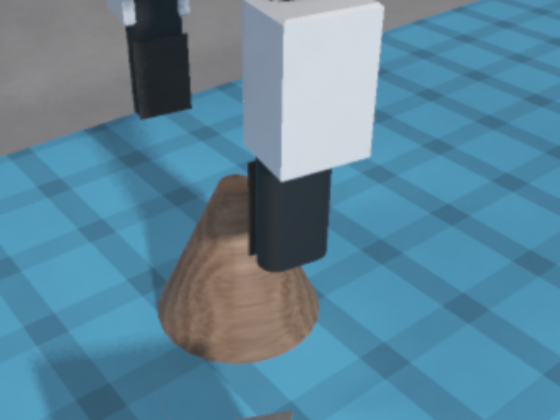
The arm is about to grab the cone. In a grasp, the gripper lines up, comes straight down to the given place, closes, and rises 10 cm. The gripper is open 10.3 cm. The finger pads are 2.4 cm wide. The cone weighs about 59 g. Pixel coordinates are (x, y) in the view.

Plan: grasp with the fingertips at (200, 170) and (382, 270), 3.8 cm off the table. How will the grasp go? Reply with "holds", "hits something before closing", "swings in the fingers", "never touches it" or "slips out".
slips out
